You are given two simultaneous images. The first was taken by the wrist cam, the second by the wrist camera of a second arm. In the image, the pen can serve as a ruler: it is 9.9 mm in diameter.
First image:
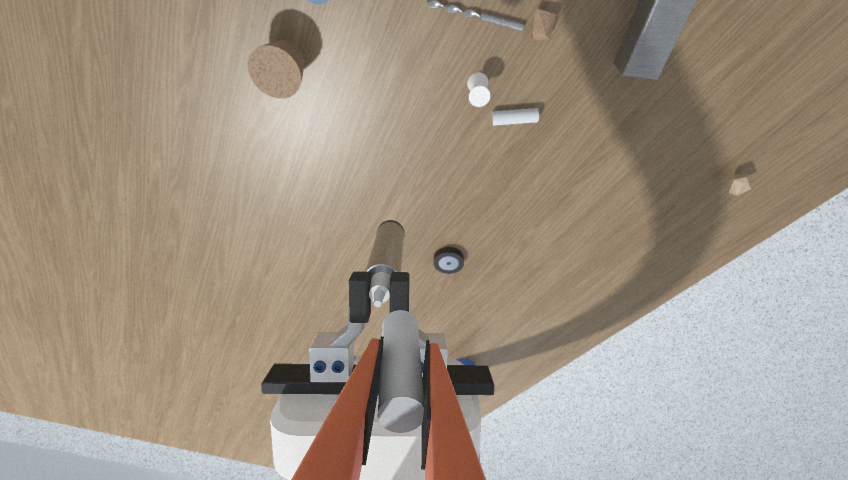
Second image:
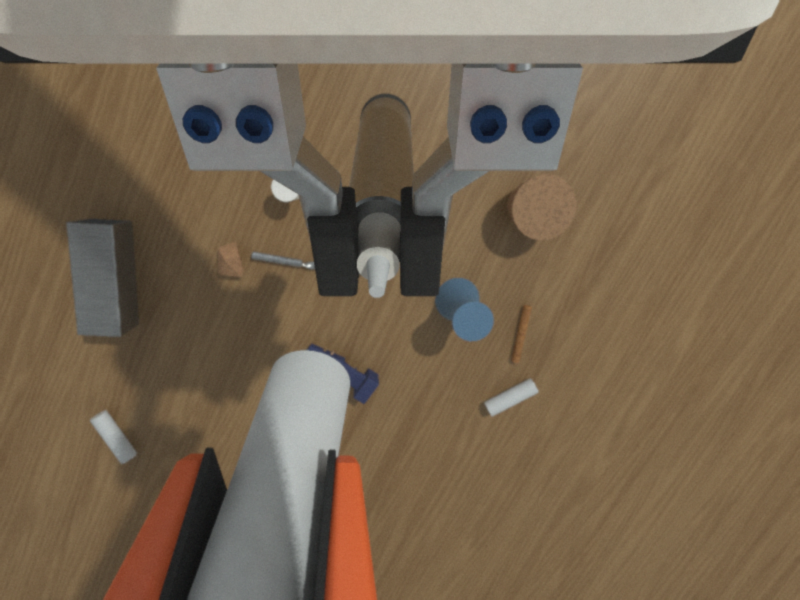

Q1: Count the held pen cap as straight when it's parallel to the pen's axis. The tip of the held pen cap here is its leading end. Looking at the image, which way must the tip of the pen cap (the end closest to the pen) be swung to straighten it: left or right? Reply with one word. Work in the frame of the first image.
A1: right
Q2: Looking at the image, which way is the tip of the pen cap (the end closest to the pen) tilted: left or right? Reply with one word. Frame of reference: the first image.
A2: left
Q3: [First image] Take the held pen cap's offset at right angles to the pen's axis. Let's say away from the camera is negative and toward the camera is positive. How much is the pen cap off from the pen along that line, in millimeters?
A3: +3.3 mm
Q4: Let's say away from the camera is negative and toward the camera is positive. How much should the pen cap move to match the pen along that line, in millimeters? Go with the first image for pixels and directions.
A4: -3.3 mm
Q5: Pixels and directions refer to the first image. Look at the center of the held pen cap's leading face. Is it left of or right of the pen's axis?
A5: Right
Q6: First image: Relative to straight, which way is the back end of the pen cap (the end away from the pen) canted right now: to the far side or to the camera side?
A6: Far side
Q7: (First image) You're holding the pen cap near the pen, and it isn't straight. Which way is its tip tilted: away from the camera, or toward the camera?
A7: toward
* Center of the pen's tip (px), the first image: (377, 303)
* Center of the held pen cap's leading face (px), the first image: (400, 324)
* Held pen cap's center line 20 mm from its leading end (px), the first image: (400, 360)
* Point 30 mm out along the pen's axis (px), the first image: (369, 344)
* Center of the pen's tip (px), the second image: (376, 291)
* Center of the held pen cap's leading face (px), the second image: (310, 379)
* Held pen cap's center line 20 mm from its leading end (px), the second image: (281, 489)
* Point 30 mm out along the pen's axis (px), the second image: (370, 421)
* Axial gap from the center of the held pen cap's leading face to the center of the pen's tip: 20.2 mm
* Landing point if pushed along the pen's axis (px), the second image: (325, 300)
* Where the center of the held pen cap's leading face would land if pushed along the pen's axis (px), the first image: (402, 299)
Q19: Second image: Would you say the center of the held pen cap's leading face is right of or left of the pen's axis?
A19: Left
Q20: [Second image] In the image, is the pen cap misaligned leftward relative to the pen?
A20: Yes
